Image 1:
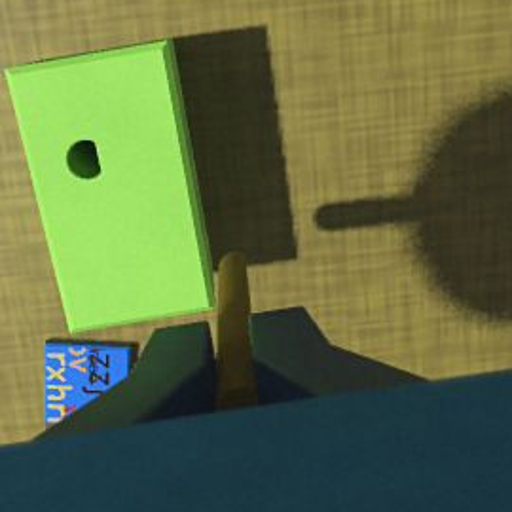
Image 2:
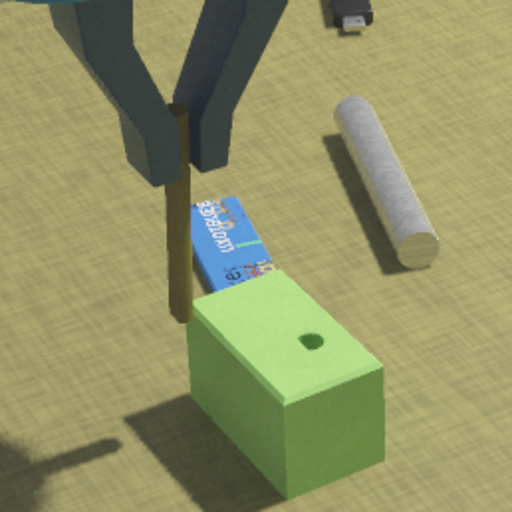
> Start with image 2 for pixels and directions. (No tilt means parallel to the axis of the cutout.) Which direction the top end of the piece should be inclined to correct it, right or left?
It should be inclined to the left.
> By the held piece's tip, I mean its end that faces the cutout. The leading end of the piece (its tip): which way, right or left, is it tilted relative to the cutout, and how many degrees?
Left, 2.1°
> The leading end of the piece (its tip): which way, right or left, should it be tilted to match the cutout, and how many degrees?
Right, 2.1°
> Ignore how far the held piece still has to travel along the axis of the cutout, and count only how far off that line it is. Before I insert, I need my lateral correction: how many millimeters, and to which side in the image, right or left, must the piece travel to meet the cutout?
35 mm, right
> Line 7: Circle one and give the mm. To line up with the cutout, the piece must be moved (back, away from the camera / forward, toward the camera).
Forward, toward the camera, 11 mm
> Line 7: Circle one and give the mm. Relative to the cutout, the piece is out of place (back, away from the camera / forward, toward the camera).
Back, away from the camera, 11 mm
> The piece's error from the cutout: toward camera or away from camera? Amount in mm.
Away from camera, 11 mm.
